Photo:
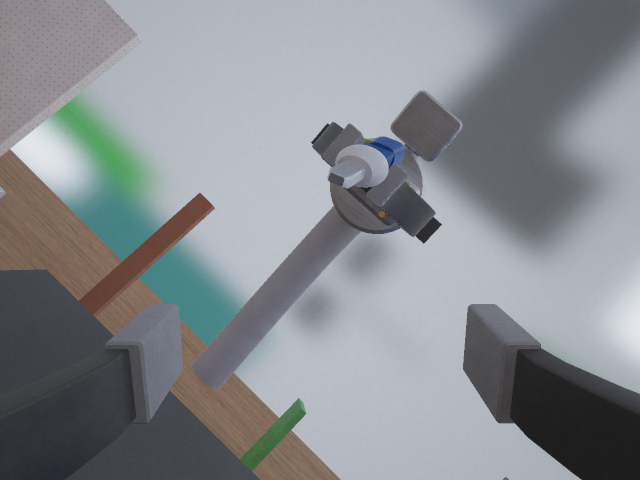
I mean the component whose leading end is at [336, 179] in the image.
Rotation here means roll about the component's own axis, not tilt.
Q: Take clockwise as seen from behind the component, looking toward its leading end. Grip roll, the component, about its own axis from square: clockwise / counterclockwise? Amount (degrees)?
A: Clockwise, 19.6°
